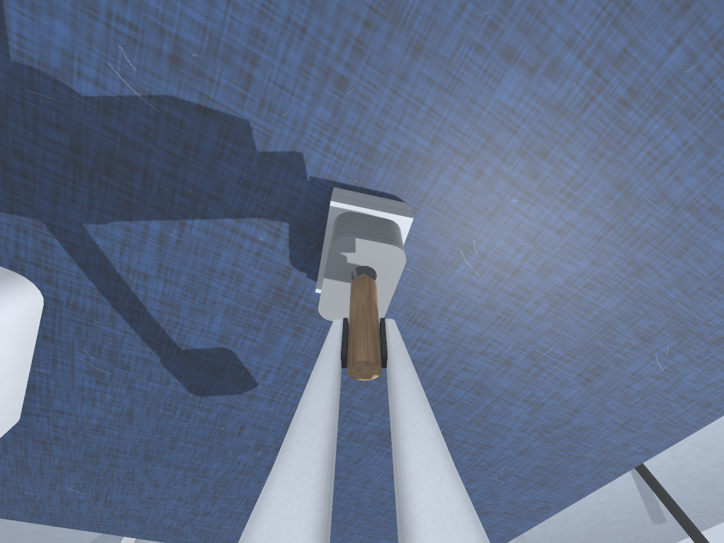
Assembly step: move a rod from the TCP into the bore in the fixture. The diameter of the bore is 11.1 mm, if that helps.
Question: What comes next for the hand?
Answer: It's lined up and straight, so slide it straight in.

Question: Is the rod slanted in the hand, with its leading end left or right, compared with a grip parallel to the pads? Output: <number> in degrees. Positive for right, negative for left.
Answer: -0.3
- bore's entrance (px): (363, 275)
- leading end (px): (363, 276)
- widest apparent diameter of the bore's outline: 26 px
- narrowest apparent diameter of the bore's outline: 20 px
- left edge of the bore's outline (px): (350, 275)
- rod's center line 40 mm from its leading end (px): (364, 356)
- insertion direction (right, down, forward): [0.00, -0.62, 0.78]

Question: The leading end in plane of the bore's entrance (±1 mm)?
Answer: yes
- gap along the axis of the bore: 0.2 mm
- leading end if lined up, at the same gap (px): (363, 276)
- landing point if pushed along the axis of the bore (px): (363, 276)
